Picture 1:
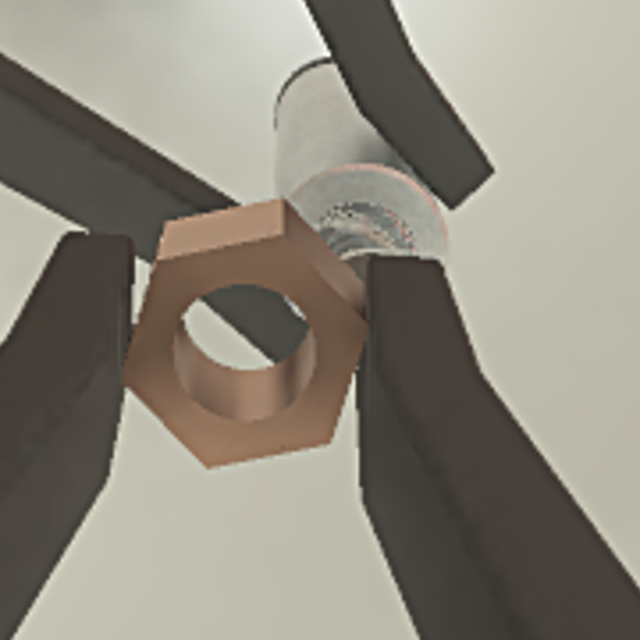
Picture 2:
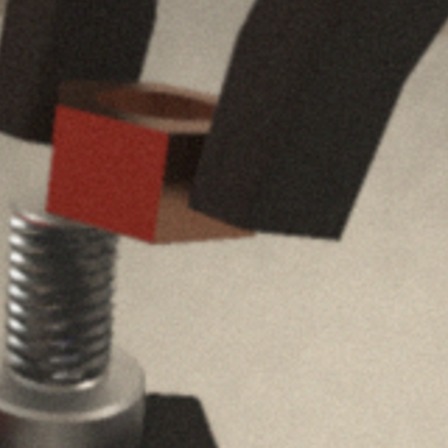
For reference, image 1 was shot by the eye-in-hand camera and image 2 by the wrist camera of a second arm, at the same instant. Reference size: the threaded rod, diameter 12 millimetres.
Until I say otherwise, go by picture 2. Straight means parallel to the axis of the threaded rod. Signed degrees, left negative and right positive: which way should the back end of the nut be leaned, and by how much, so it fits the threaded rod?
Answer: -3°

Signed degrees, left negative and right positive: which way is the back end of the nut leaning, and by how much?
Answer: +3°

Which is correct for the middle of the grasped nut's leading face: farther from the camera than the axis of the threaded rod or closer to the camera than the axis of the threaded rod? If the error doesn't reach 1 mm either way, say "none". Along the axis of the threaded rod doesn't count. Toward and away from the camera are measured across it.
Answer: Closer

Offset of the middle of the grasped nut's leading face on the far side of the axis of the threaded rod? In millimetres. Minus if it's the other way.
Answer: -9

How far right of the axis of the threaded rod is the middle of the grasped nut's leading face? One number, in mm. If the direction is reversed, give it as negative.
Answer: +8

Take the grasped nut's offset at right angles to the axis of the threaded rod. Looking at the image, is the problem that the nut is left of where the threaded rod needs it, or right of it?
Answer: It's right of it.

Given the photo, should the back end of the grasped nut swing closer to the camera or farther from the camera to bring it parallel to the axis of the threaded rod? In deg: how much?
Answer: Closer, 3°
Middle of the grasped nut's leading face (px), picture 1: x=247, y=306
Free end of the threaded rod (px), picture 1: x=371, y=309
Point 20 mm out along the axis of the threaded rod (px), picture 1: x=385, y=387
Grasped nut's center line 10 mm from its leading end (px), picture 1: x=244, y=351
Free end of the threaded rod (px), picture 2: x=66, y=202
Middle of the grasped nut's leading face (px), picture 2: x=146, y=207
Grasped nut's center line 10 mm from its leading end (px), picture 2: x=160, y=106
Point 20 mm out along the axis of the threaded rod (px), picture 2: x=77, y=14
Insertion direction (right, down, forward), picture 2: [-0.05, 0.97, 0.23]
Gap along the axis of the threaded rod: 3 mm
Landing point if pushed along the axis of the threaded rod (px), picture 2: x=144, y=239
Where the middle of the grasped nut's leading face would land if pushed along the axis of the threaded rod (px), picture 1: x=248, y=295

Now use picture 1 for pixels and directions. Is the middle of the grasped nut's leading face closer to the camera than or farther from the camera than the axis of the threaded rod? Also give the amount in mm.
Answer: Closer, 2 mm

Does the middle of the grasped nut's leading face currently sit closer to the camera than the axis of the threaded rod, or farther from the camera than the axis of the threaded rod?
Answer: Closer
